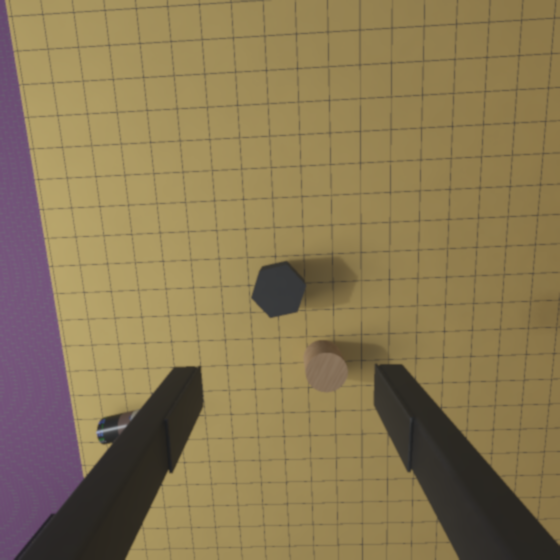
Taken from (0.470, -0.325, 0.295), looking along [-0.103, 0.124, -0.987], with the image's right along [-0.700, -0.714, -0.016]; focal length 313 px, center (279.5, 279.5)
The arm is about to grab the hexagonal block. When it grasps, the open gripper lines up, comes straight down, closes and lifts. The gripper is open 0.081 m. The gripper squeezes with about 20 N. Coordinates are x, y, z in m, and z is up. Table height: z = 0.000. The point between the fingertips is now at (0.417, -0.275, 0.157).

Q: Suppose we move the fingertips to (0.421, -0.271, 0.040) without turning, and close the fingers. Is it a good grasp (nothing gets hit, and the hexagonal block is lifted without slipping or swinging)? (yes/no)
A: no

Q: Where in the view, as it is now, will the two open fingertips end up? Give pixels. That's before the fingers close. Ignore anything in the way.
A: (232, 318) and (328, 316)

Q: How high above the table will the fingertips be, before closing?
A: 0.040 m

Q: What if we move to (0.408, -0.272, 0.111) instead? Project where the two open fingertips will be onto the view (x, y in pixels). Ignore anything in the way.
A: (229, 363) and (359, 361)

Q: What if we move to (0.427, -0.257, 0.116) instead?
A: (188, 361) and (321, 359)

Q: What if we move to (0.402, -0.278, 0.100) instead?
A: (245, 355) and (369, 354)

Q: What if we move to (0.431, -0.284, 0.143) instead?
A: (202, 343) and (361, 341)

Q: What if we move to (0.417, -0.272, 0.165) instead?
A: (193, 398) and (374, 397)

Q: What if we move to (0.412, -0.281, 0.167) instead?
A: (215, 397) and (399, 395)

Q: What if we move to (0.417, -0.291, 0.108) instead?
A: (240, 330) and (371, 329)
